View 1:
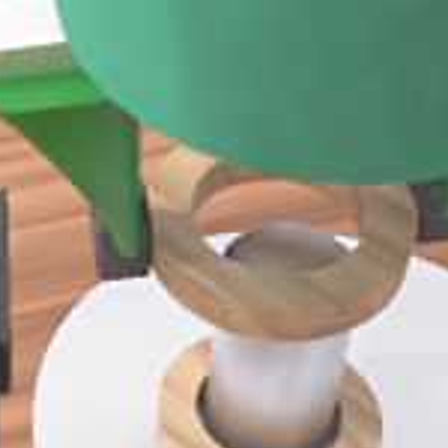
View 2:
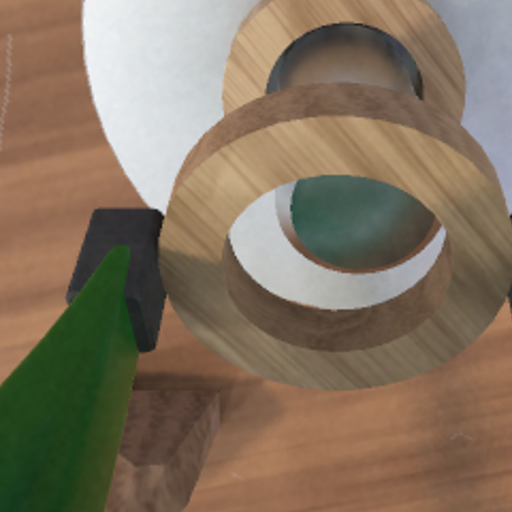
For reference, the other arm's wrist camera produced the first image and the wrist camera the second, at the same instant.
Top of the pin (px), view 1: (292, 259)
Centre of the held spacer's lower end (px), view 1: (273, 239)
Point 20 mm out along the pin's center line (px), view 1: (308, 163)
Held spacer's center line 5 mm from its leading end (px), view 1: (276, 218)
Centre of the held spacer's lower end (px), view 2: (337, 230)
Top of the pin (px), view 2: (364, 208)
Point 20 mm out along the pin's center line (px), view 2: (379, 297)
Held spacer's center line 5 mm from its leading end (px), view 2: (337, 256)
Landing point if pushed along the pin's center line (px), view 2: (334, 210)
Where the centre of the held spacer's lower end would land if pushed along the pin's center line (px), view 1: (270, 262)

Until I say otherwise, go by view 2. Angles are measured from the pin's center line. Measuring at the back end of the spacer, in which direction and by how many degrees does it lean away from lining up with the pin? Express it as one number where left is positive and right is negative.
+4°

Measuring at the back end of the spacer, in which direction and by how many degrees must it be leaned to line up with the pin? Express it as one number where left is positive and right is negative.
-4°

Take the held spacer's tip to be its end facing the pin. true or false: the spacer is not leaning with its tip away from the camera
true

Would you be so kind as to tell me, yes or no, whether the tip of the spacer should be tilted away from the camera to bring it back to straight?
Yes

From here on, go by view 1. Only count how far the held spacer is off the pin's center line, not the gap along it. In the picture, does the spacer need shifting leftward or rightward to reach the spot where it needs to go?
It needs shifting rightward.

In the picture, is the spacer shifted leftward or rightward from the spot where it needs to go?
It's shifted leftward.
